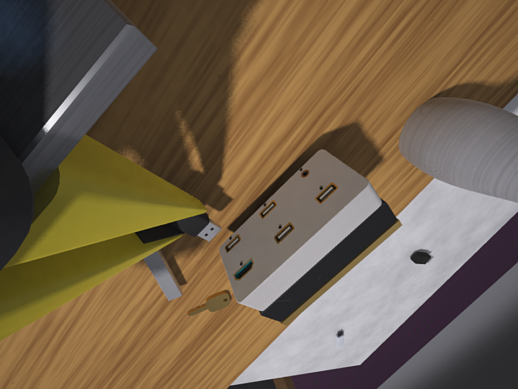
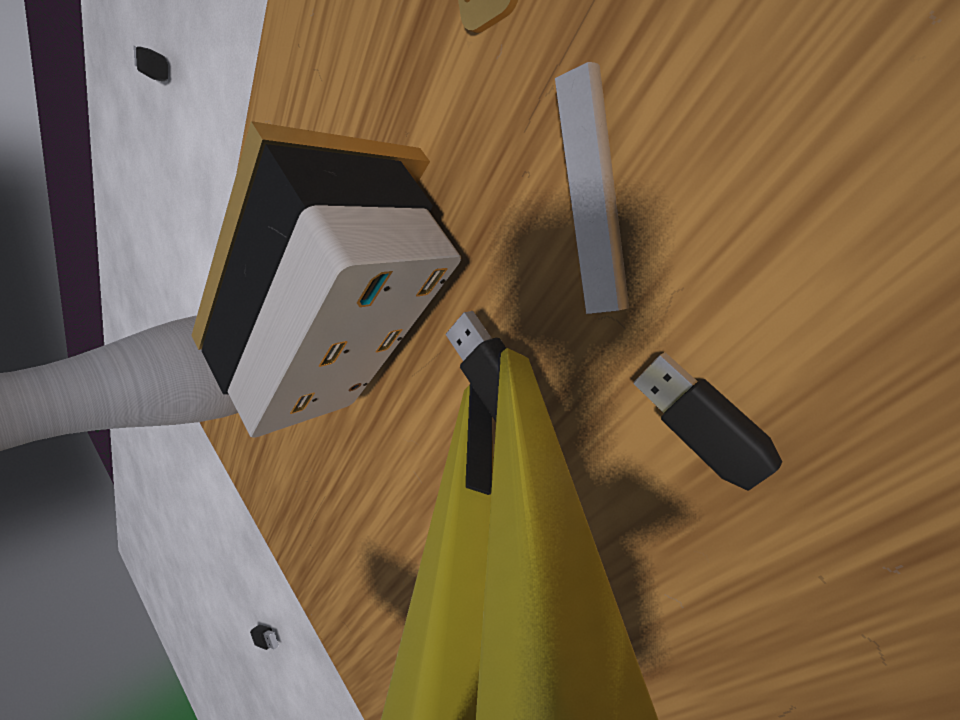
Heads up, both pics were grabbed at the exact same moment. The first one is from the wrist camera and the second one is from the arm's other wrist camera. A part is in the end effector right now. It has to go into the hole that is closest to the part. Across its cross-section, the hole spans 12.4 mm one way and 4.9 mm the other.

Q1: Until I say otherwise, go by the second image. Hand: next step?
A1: It's lined up and straight, so guide it straight in.
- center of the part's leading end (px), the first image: [214, 233]
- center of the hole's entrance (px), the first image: [232, 243]
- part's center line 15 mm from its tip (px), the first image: [197, 223]
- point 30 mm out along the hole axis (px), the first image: [199, 225]
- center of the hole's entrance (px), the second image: [431, 282]
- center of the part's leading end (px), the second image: [458, 322]
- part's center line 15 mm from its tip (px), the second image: [483, 359]
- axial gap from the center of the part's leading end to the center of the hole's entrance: 17.1 mm
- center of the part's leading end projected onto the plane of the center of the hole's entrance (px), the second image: [431, 282]
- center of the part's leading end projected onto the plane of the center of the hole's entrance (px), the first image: [232, 243]
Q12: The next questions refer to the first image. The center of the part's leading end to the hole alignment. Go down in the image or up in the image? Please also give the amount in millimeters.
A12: down, 0.1 mm
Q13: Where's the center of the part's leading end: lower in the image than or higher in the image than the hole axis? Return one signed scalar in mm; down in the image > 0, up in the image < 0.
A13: -0.1
